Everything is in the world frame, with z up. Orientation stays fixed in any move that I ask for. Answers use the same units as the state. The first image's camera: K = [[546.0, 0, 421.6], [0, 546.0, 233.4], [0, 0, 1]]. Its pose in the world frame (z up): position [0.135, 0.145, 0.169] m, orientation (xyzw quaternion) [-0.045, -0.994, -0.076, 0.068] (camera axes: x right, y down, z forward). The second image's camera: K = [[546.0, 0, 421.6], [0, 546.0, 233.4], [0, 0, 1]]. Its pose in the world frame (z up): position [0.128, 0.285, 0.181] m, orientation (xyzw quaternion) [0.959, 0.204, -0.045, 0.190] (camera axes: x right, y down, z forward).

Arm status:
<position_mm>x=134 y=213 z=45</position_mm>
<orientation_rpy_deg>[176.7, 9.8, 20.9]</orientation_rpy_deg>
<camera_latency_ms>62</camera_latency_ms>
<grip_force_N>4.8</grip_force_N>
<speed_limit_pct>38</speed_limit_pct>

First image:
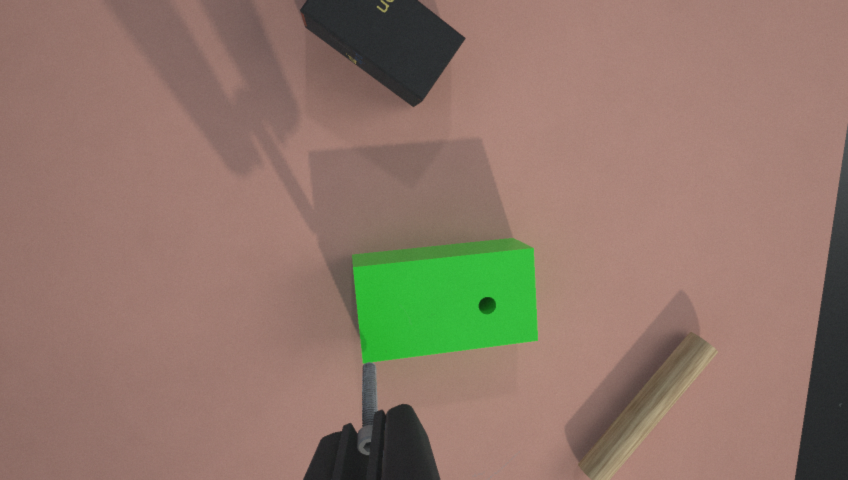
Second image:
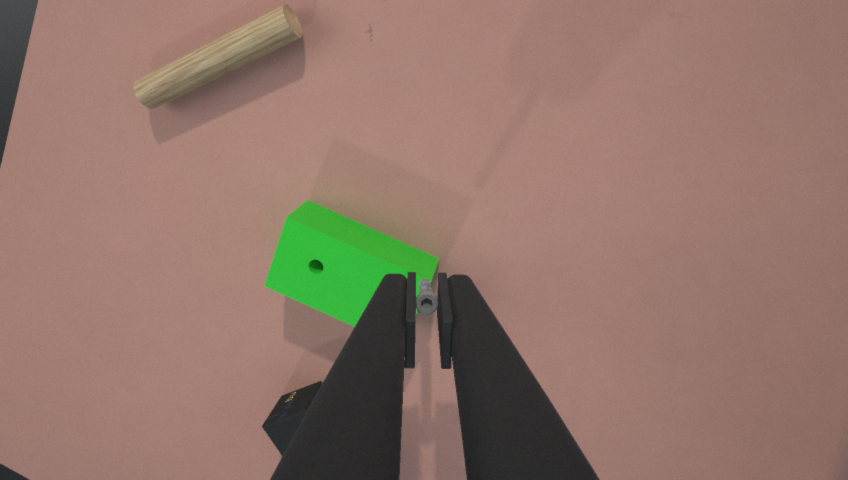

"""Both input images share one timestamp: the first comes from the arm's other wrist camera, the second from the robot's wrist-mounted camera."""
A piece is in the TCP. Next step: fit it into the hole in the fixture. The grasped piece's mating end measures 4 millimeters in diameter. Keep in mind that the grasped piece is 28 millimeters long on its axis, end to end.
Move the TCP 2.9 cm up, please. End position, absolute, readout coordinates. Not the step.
x=134 y=213 z=74
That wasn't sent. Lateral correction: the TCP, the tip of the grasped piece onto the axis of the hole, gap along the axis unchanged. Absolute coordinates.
x=98 y=200 z=45
